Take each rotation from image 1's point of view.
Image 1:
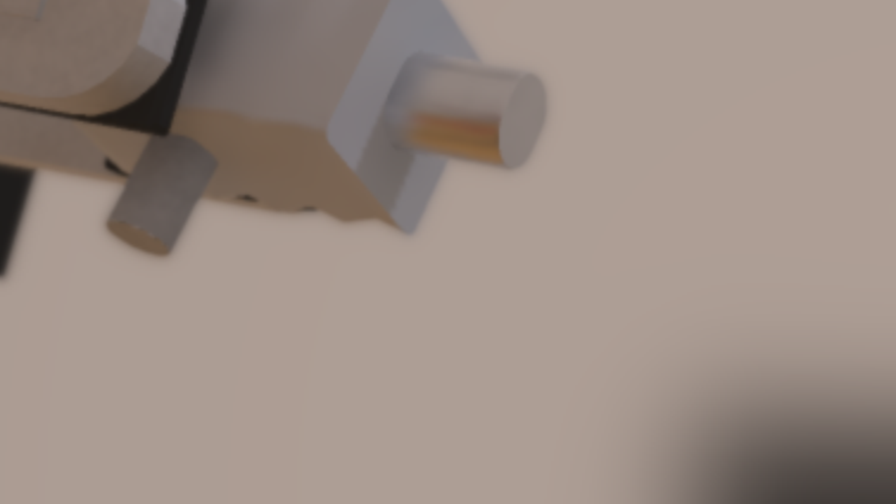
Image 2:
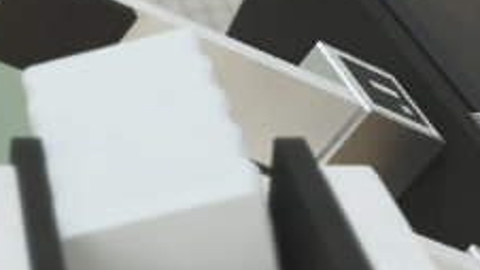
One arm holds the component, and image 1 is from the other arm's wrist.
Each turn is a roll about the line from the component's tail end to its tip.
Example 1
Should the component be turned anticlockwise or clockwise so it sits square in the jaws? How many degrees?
16° anticlockwise
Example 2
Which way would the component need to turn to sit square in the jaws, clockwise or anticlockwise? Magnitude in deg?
16° anticlockwise
